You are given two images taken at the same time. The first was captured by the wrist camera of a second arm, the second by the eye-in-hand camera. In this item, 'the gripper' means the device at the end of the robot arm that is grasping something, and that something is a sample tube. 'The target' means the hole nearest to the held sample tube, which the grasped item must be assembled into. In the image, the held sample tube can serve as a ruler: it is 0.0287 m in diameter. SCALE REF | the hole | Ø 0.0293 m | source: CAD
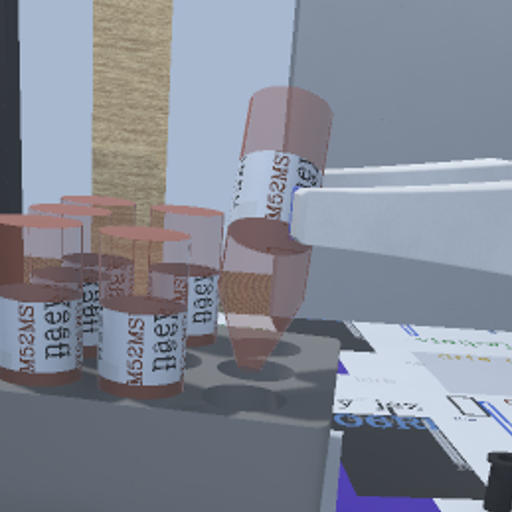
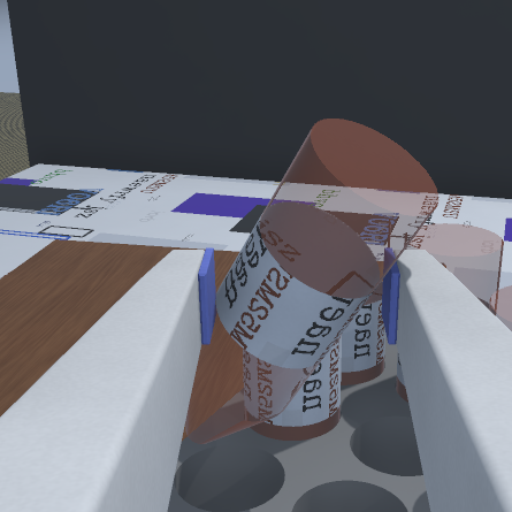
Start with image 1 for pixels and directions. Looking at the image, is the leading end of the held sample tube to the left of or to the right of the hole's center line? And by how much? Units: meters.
0.0009 m right
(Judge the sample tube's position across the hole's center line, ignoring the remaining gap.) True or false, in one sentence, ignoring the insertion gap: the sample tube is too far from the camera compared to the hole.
False, it is not too far from the camera.
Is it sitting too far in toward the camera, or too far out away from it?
Too far in toward the camera
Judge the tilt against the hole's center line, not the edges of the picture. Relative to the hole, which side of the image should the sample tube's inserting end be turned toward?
Right
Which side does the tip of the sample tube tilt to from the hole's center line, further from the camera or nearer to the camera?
Nearer
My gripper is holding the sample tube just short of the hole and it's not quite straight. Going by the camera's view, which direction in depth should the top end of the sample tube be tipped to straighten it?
Toward the camera
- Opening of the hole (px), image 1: (243, 397)
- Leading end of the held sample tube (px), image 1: (248, 369)
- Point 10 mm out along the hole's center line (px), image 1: (245, 368)
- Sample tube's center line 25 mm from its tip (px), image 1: (260, 296)
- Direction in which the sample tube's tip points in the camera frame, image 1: [-0.15, 0.98, -0.15]
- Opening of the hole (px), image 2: (229, 476)
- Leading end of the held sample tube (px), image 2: (198, 432)
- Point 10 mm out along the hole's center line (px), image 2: (228, 444)
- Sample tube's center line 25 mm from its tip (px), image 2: (237, 374)
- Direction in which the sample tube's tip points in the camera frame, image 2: [-0.45, 0.68, 0.58]
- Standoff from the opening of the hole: 0.0123 m
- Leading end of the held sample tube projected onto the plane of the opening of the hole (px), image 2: (201, 471)
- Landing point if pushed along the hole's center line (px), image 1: (245, 405)
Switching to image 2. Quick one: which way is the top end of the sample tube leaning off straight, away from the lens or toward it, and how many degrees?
Toward the lens, 21°
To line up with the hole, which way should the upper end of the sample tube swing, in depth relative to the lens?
Away from the lens
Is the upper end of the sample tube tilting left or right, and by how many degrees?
Right, 24 degrees
